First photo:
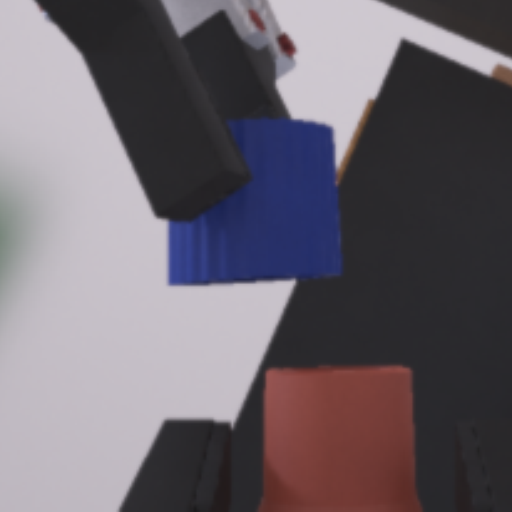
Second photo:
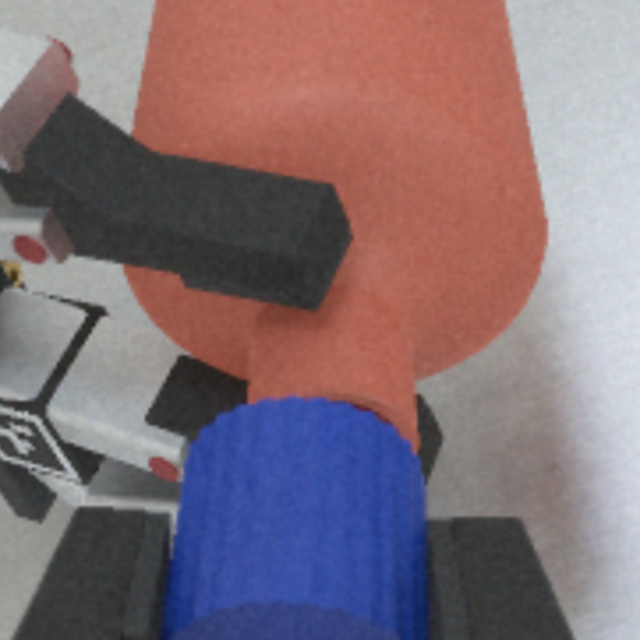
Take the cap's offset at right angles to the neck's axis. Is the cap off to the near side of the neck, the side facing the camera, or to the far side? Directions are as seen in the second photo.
near
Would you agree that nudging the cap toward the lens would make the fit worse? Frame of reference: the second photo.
Yes
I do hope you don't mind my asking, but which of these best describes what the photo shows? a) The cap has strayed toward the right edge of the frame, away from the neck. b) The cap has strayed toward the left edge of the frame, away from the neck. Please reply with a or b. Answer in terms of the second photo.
b
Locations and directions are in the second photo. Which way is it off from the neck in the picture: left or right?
Left
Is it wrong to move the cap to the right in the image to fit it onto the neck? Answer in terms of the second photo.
No
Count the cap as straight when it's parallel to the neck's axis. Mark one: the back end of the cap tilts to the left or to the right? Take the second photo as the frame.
left
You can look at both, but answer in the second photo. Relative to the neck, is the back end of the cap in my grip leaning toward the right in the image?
No
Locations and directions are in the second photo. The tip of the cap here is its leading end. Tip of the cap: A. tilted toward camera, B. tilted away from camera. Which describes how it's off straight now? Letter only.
B
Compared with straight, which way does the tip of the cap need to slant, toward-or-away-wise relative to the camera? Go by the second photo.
Toward the camera
